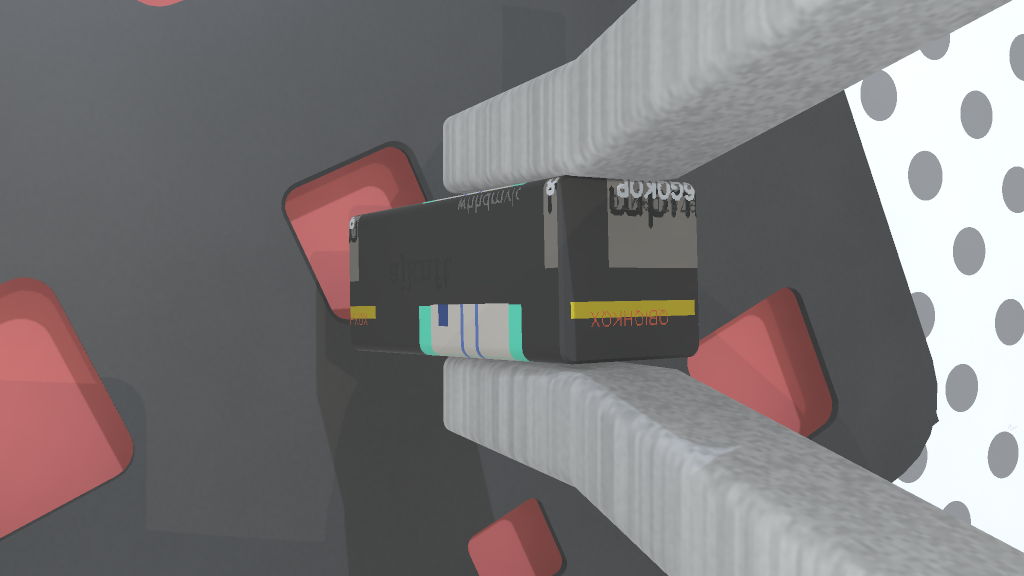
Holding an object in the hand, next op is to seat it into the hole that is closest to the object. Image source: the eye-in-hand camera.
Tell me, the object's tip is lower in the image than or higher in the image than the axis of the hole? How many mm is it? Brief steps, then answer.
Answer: Tip at (409, 282), hole at (372, 231)
Gap along the axis ≈ 15.3 mm
Pushed straight in, it lands at (372, 281)
Its miss has a component of 49.1 px toward the bottom of the picture
Scale that way ≈ 6.35 px/mm
Offset = 49.1 / 6.35 = 7.7 mm
Answer: 7.7 mm lower

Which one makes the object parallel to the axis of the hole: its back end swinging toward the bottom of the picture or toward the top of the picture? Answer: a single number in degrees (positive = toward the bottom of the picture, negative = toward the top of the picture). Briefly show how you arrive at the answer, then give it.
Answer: Tip at (409, 282)
30 mm back along its center line: (527, 275)
If it were straight, that would be at (504, 286)
The difference has a component of 10.3 px toward the top of the picture
At about 8.44 px/mm, that's 10.3 / 8.44 = 1.2 mm
Its back end leans asin(1.2 / 30) = 2° that way, so its tip points toward the bottom of the picture
Answer: 2

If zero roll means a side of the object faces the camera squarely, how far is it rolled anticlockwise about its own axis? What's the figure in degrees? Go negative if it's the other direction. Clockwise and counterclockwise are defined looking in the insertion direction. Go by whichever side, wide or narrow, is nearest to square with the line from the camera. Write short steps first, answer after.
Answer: Across its tip, its midline runs from (407, 217) to (410, 348)
Square to the camera, that would run from (405, 217) to (412, 347)
So it's rolled about 3° clockwise
Answer: -3

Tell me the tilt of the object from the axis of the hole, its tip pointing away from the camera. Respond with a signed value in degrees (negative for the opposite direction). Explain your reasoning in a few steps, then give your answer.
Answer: If it were straight, the object would be seen about 22° from end-on
It's seen about 28° from end-on
Its back end leans 28 - 22 = 6° further from the camera, so its tip points nearer to the camera
Answer: -6

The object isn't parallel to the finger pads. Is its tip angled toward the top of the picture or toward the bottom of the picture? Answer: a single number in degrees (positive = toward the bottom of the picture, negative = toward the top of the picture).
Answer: 2

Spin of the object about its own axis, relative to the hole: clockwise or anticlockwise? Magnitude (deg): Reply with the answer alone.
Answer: 26 degrees clockwise

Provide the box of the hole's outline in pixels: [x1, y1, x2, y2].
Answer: [279, 139, 458, 326]

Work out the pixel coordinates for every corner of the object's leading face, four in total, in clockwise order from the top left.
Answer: (347, 215), (463, 219), (466, 345), (349, 350)

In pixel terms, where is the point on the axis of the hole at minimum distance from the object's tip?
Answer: (409, 228)

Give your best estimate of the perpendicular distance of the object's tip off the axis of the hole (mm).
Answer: 7.7
